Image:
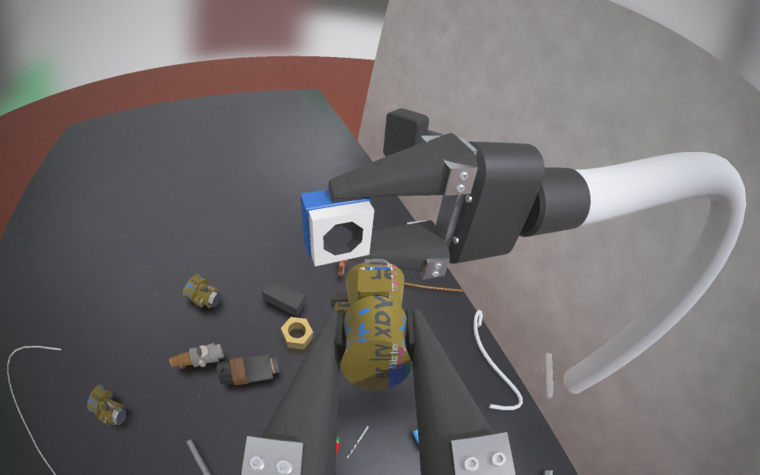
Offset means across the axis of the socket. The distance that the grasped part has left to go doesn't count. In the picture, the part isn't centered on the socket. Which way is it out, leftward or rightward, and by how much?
Rightward, 6.4 mm

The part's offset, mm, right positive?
6.4 mm

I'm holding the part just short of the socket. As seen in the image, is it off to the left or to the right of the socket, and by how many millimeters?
To the right, 6.4 mm

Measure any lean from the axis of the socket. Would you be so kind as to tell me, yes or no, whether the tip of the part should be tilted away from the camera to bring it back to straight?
No

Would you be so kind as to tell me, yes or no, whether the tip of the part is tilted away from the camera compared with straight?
Yes

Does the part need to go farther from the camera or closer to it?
Closer to the camera, by 2.6 mm.

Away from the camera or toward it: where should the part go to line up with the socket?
Toward it

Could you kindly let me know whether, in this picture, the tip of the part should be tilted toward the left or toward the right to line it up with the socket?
The tip should be tilted toward the left.

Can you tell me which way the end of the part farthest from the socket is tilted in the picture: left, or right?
Left

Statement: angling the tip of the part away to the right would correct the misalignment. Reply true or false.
false
